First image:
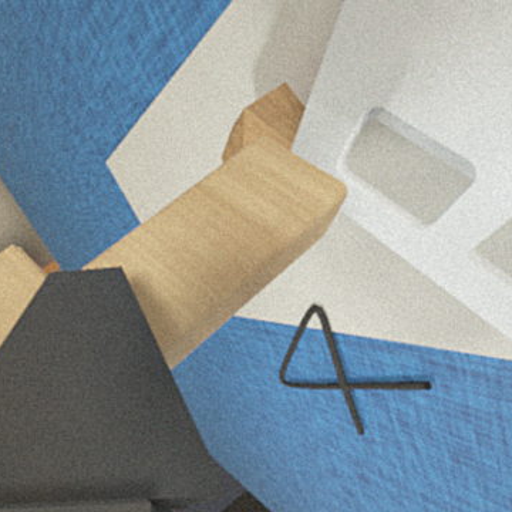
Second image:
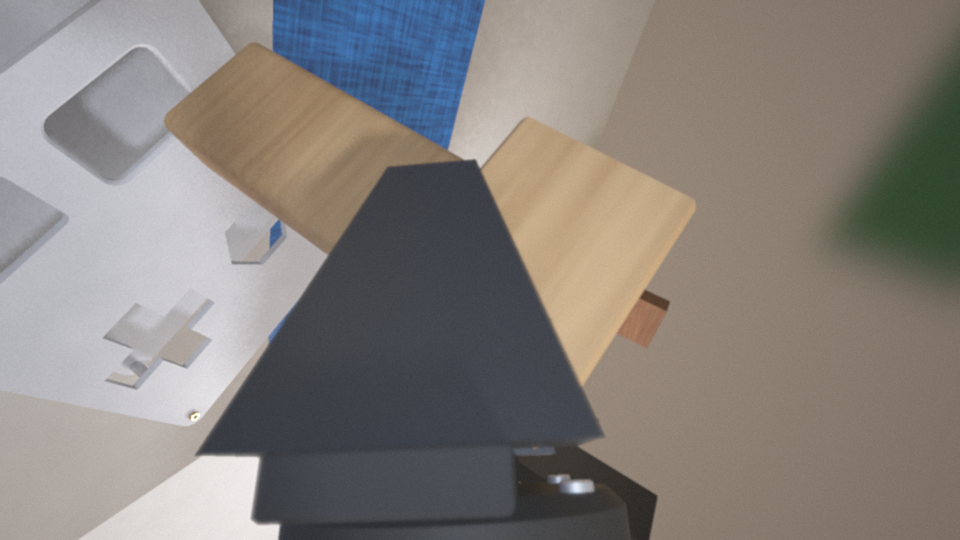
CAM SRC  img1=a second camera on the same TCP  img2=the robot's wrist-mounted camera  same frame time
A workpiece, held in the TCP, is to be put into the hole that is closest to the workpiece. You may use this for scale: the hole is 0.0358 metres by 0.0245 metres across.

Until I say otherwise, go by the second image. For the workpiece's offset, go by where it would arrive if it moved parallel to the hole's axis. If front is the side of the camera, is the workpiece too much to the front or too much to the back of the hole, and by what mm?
Too much to the back, 6 mm.

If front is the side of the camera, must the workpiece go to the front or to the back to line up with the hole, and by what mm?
To the front, 6 mm.

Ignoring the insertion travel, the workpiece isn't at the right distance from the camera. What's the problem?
It's too far from the camera.

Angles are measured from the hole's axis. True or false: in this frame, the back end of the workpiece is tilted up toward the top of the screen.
False

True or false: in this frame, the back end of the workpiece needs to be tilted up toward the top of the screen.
True

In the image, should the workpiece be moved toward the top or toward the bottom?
Bottom

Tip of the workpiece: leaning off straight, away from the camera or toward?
Toward

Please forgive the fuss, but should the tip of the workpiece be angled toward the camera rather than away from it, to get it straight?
No

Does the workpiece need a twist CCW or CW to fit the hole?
It needs a 2° twist CW.

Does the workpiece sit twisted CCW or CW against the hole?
It sits twisted 2° CCW.
